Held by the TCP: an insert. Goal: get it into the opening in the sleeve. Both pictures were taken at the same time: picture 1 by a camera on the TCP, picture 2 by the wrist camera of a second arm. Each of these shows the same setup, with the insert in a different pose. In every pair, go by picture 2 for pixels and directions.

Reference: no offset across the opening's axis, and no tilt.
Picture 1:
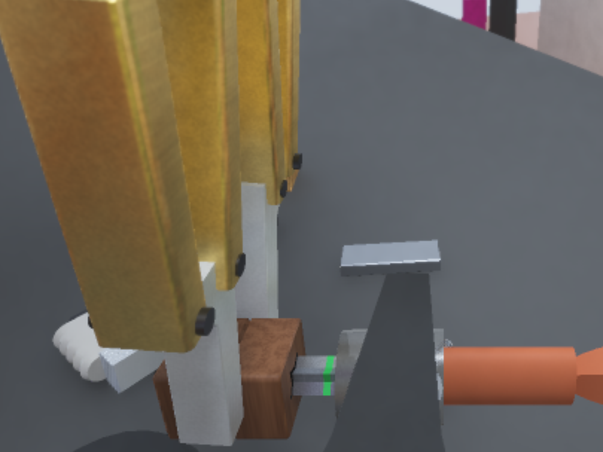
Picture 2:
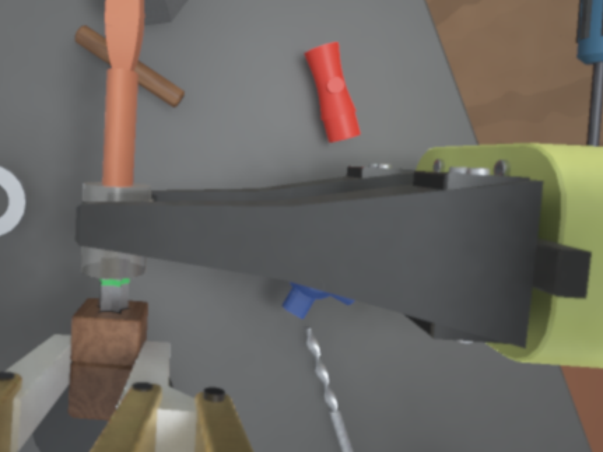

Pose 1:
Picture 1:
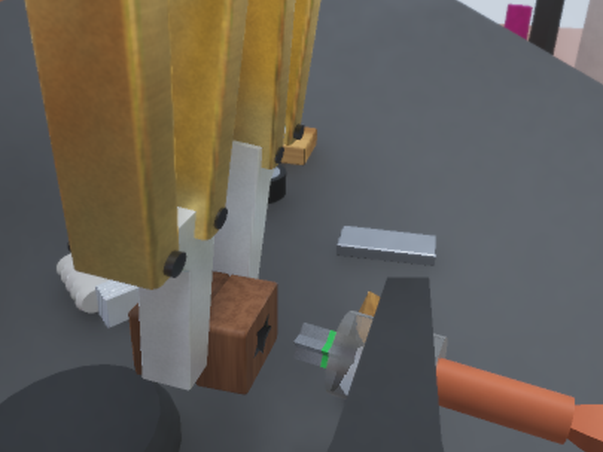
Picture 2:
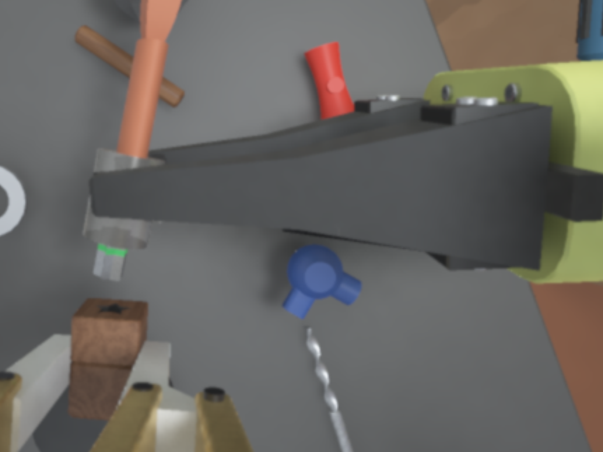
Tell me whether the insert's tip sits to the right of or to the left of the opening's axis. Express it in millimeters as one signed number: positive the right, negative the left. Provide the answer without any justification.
-1.6
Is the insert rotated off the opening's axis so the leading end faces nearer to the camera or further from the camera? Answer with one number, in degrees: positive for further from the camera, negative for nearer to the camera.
+1.7
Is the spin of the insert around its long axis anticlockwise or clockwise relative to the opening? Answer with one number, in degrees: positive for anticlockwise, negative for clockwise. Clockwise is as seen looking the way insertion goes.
+18.9
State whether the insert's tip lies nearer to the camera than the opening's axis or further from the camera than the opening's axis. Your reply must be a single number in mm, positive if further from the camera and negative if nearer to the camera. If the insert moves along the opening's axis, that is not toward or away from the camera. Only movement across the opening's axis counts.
+0.4
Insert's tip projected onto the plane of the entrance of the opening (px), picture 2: (107, 308)
